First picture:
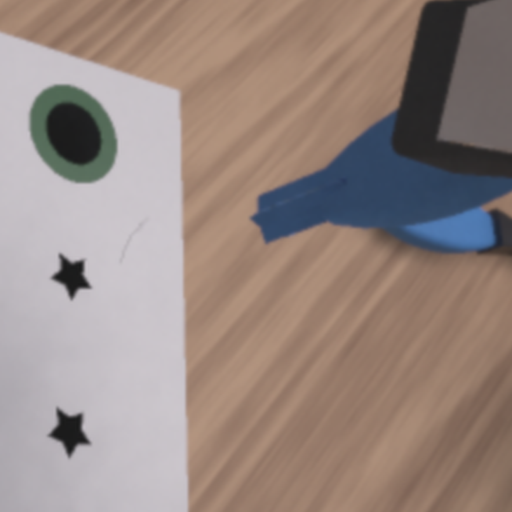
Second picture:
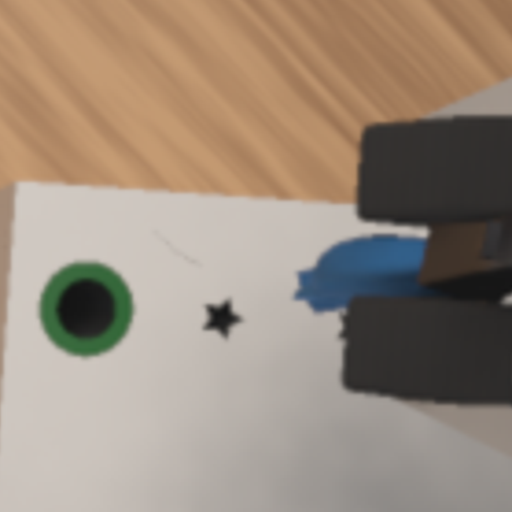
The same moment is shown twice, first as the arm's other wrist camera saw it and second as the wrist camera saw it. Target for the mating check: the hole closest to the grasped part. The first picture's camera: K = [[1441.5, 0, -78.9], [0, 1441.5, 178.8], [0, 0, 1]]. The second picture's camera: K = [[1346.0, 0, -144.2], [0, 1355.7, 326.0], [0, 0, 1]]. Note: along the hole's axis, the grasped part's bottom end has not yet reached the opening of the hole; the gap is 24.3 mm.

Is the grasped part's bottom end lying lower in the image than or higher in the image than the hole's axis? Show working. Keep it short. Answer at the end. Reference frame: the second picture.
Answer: Tip at (311, 289), hole at (221, 318)
Gap along the axis ≈ 24.3 mm
Pushed straight in, it lands at (234, 287)
Its miss has a component of 31.9 px up in the image
Scale that way ≈ 8.78 px/mm
Offset = 31.9 / 8.78 = 3.6 mm
Answer: Higher

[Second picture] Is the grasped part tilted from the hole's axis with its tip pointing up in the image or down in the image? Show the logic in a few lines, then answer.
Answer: Tip at (311, 289)
30 mm back along its center line: (458, 262)
If it were straight, that would be at (458, 295)
The difference has a component of 32.3 px up in the image
At about 13.55 px/mm, that's 32.3 / 13.55 = 2.4 mm
Its back end leans asin(2.4 / 30) = 5° that way, so its tip points down in the image
Answer: Down

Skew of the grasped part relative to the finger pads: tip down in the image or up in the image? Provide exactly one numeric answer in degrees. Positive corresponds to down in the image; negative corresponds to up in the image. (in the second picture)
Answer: 5

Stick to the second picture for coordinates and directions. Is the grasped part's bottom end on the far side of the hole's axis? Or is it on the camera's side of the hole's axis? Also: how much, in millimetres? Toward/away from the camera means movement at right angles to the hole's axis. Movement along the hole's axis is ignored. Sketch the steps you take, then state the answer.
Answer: The second picture: tip at (311, 289), hole at (221, 318)
The first picture: tip at (266, 221), hole at (71, 276)
Let g be the gap along the axis, d the offset away from the second picture's camera, and s the offset downward in the second picture
s ≈ -3.6 mm
In the second picture it looks 8.0 mm out along the axis: 0.29 g + 0.96 d + 0.04 s = 8.0
In the first picture it looks 17.1 mm out along the axis: 0.63 g - 0.43 d - 0.65 s = 17.1
Solving: g = 24.2 mm, d = 1.2 mm
Answer: Far side, 1.2 mm

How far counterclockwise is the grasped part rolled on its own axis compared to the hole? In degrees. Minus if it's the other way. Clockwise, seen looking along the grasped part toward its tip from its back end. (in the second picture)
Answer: -9

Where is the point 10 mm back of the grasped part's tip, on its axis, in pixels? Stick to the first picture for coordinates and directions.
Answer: (357, 185)

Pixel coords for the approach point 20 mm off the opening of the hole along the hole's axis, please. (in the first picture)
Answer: (200, 214)

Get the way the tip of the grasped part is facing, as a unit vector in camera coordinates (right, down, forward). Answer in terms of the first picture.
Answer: [-0.55, 0.31, 0.78]

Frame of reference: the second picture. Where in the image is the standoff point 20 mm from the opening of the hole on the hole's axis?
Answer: (280, 325)

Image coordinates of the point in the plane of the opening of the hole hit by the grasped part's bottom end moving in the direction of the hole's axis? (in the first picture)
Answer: (101, 295)

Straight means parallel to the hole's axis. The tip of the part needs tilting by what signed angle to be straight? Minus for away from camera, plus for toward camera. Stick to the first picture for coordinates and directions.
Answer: -4°

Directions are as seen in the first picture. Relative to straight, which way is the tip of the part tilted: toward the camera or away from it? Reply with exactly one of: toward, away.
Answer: toward
